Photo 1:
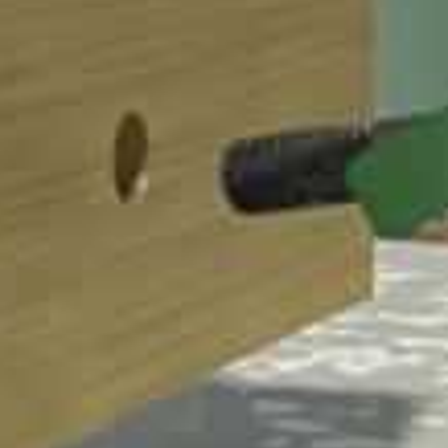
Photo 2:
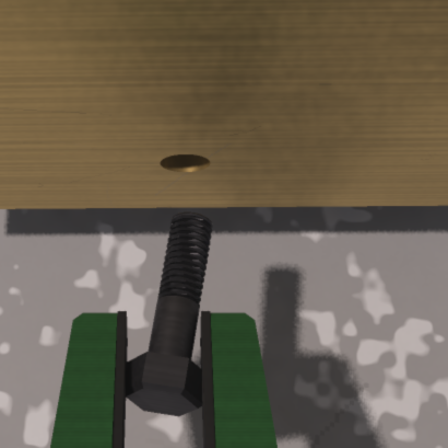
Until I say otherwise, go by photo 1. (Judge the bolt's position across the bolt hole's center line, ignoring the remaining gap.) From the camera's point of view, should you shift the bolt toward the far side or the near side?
The near side
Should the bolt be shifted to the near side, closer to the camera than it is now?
Yes
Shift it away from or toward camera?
Toward
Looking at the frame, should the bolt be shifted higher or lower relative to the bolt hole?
Higher
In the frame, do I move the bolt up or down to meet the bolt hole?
up
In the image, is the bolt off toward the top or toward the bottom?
Bottom
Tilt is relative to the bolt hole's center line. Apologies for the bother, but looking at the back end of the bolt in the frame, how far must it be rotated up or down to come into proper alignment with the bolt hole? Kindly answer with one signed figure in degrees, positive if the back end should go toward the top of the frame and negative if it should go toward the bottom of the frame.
-8.9°
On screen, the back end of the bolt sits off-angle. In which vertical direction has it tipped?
Up
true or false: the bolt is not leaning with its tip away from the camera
false
